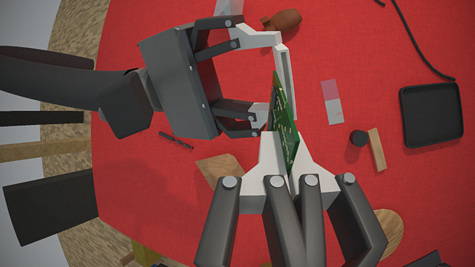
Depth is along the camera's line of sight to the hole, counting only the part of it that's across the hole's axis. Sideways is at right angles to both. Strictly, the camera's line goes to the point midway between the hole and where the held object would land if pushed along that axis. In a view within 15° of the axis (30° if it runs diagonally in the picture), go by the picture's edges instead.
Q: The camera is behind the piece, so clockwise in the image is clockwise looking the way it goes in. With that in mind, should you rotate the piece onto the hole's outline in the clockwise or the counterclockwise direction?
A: Rotate it in the counterclockwise direction.
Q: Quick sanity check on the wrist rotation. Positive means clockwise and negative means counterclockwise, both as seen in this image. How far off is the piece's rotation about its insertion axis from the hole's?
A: 13°
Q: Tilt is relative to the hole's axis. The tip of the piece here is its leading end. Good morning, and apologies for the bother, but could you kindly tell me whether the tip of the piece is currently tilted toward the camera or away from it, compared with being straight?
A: Toward
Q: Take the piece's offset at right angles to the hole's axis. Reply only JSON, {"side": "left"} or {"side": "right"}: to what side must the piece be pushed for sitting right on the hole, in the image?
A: {"side": "right"}
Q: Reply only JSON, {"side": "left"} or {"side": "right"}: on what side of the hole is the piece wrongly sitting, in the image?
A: {"side": "left"}
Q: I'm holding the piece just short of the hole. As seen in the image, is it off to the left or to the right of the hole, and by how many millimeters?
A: To the left, 13.2 mm
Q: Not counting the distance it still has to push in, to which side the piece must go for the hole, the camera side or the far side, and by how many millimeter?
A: To the camera side, 2.4 mm.
